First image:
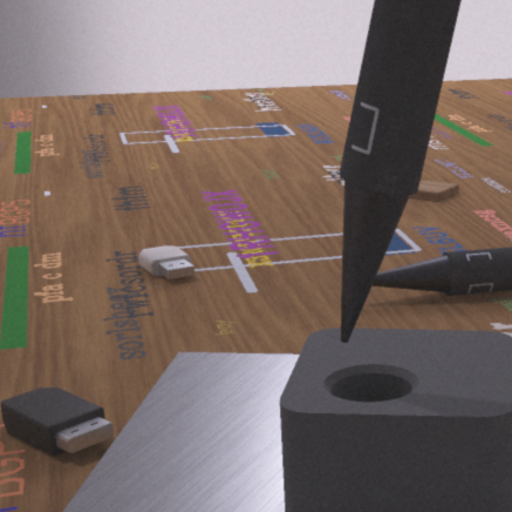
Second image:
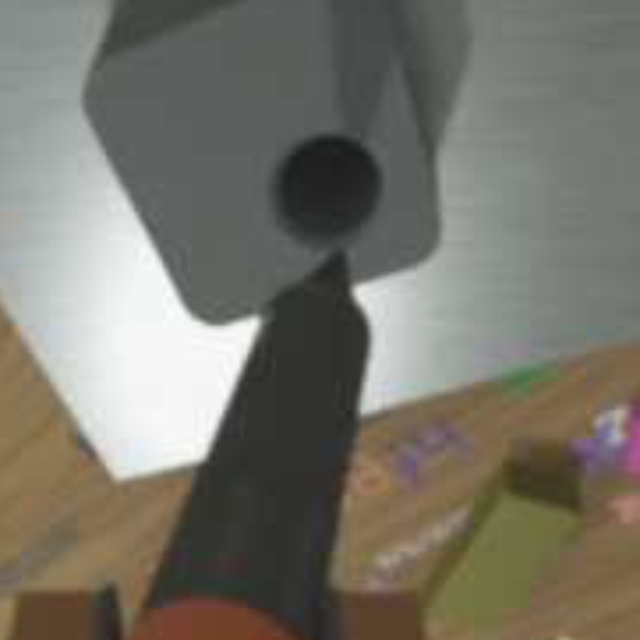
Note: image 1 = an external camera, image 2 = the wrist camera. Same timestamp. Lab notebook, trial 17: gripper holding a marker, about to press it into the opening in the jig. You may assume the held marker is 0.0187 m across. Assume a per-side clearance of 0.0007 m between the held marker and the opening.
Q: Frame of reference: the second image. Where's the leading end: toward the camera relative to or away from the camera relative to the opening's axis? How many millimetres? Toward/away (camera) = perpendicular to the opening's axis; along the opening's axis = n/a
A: Away, 6 mm

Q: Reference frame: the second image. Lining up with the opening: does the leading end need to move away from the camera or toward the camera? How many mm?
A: Toward, 6 mm

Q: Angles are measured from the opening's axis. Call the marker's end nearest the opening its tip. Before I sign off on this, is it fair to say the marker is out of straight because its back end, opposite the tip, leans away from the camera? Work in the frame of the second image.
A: No

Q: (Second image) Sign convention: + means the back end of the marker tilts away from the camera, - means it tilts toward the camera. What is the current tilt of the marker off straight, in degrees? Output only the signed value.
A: -12

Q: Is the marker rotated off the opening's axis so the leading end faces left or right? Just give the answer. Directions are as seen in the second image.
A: Right

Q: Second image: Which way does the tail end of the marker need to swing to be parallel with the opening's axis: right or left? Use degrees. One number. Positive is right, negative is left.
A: 5
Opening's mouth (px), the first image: (371, 382)
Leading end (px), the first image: (344, 341)
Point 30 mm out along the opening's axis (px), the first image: (369, 265)
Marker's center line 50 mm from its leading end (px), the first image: (387, 142)
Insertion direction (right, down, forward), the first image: [-0.01, 0.94, 0.33]
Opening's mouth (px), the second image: (329, 192)
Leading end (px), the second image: (339, 252)
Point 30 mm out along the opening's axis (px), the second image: (325, 280)
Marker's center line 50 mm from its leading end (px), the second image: (306, 365)
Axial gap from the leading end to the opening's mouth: 11 mm
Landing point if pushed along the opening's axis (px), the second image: (340, 223)
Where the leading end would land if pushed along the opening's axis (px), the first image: (345, 382)
